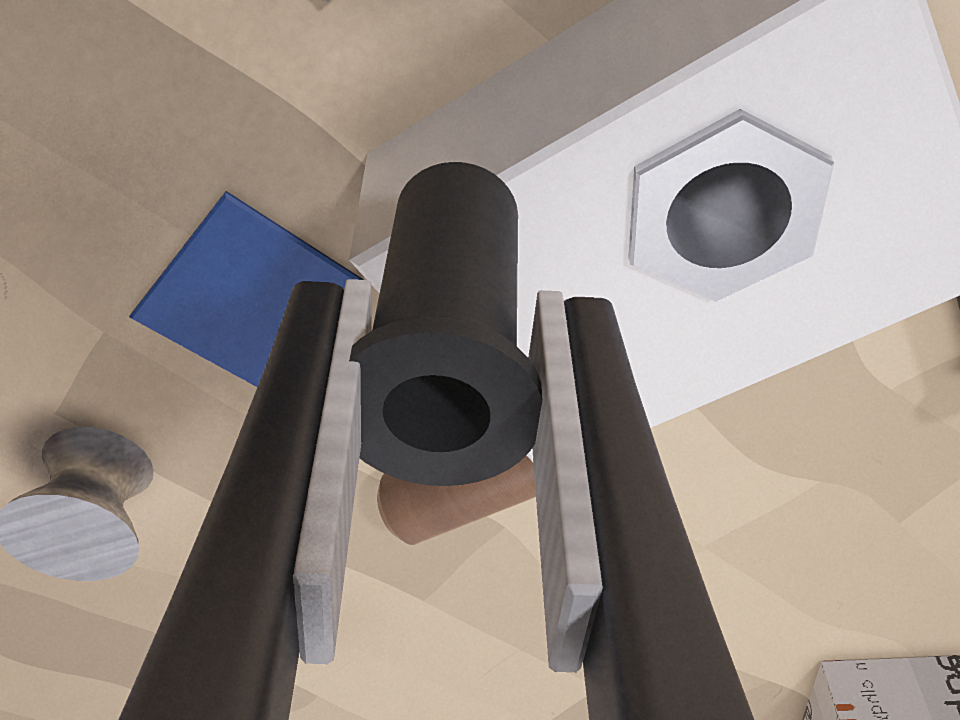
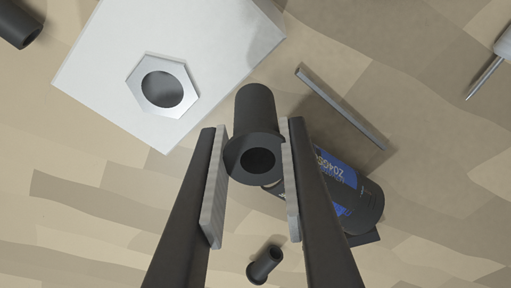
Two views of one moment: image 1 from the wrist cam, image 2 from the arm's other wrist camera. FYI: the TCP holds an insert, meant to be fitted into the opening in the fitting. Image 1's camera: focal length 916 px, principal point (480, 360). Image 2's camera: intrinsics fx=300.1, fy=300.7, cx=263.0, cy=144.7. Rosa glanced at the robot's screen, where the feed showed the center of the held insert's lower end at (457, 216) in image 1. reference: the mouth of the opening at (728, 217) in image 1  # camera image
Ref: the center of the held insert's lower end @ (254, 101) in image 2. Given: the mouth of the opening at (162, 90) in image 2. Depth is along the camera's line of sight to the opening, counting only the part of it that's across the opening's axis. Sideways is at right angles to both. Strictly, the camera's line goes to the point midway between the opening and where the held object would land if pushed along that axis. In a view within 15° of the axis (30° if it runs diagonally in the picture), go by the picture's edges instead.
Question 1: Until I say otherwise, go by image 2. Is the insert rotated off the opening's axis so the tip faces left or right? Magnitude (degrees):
left, 2°
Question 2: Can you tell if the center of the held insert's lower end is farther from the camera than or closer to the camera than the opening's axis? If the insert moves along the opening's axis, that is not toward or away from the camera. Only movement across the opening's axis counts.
closer
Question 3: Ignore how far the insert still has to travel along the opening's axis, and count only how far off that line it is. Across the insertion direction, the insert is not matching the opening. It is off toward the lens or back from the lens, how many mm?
Toward the lens, 12.7 mm.
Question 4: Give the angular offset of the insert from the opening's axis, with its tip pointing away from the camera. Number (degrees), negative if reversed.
1
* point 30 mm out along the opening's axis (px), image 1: (793, 383)
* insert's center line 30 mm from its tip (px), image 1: (437, 405)
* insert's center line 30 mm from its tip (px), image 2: (257, 158)
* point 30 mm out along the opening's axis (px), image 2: (135, 139)
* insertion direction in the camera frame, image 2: [-0.01, -0.62, 0.79]
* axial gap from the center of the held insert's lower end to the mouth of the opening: 9.6 mm
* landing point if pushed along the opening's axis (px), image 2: (255, 87)
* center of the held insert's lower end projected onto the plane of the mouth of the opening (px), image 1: (458, 172)
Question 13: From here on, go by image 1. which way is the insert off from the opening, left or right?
left
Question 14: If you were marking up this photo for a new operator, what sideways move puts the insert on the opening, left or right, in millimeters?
Right, 30.6 mm
